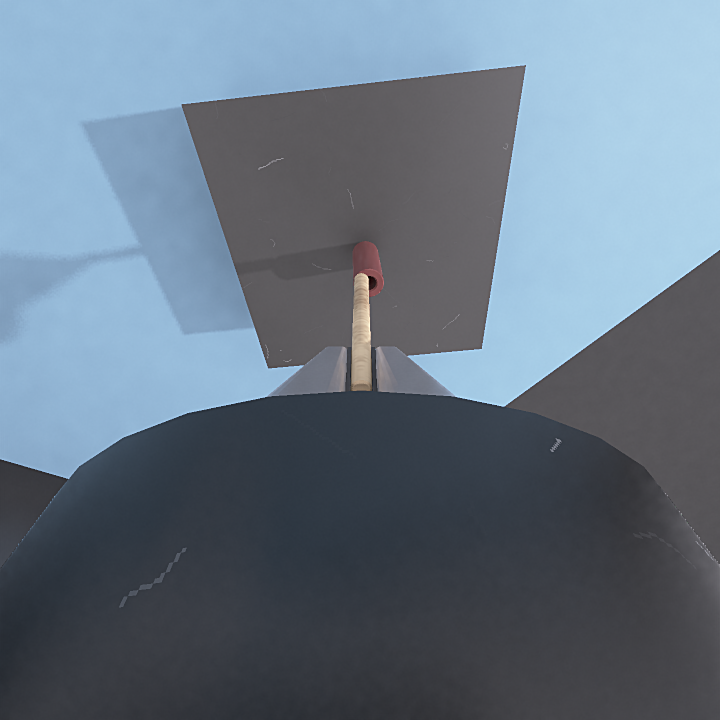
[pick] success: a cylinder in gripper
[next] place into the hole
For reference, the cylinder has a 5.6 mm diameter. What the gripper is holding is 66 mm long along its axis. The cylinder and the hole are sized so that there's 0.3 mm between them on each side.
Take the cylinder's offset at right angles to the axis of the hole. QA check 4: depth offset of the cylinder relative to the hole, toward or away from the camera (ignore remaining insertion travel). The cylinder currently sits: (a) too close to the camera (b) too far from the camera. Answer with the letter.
a
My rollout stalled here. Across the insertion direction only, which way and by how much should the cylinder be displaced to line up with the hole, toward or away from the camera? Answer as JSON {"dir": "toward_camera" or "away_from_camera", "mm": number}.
{"dir": "away_from_camera", "mm": 3.0}
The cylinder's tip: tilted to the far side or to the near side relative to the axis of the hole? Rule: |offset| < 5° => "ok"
ok
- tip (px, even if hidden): (361,279)
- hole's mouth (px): (368,283)
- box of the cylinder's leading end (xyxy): [355, 274, 366, 284]
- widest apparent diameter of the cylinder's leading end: 11 px
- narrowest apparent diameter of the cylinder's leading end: 10 px
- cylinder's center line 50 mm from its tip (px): (361,353)
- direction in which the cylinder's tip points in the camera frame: [0.00, -0.62, 0.78]
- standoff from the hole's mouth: 1.5 mm
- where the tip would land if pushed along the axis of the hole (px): (361,277)
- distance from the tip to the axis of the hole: 4.1 mm
